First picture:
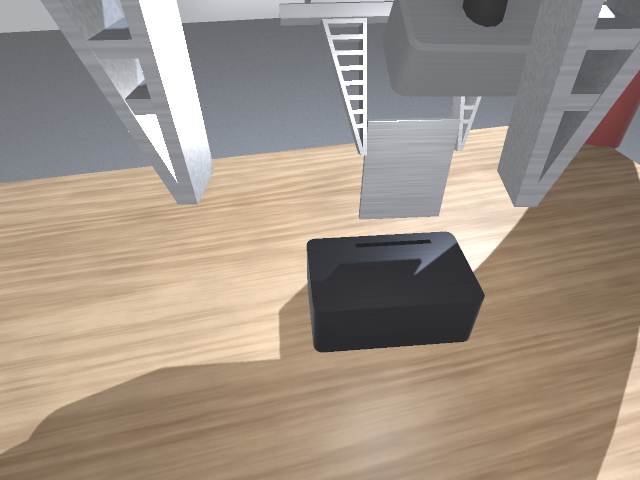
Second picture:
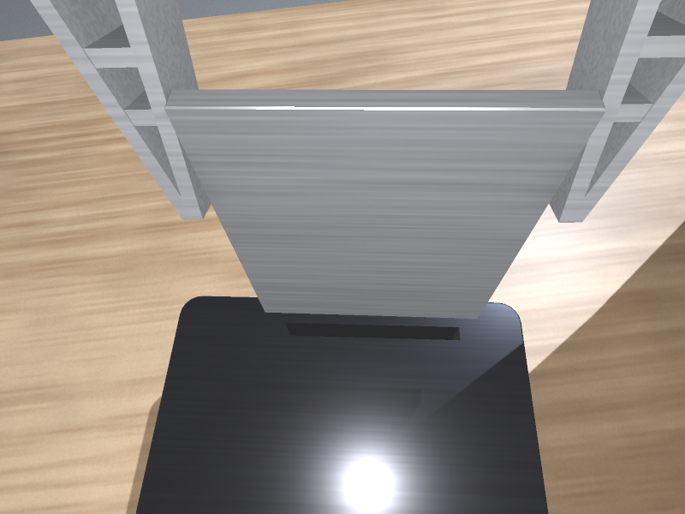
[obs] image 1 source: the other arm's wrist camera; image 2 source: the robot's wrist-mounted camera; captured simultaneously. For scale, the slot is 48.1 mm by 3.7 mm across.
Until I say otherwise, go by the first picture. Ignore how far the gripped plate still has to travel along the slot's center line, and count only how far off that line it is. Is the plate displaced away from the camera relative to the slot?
No

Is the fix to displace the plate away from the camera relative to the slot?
Yes

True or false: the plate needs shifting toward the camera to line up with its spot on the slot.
False

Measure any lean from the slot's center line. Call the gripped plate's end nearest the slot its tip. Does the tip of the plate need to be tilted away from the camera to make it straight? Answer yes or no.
yes

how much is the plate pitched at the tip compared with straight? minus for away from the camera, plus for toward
+2.2°

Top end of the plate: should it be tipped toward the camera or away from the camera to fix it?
toward
